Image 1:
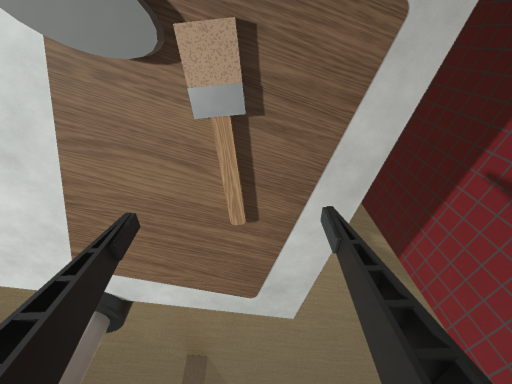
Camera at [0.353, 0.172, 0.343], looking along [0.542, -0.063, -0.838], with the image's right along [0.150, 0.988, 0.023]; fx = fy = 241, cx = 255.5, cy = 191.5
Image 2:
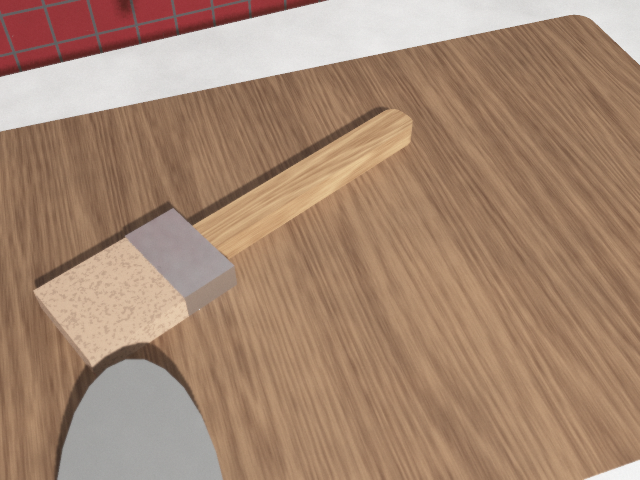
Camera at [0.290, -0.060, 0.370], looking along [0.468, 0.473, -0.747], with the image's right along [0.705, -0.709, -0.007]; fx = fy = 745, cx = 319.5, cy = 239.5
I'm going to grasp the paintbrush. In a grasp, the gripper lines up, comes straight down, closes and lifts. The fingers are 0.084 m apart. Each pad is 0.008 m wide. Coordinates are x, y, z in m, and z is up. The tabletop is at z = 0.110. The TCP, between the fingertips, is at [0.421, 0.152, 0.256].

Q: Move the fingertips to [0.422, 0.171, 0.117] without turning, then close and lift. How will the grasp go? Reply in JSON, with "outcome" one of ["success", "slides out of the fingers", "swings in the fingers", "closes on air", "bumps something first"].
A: {"outcome": "bumps something first"}

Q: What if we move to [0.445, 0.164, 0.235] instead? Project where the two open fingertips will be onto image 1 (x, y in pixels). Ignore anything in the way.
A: [189, 226] and [332, 221]

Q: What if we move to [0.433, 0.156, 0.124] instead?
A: [202, 138] and [291, 136]
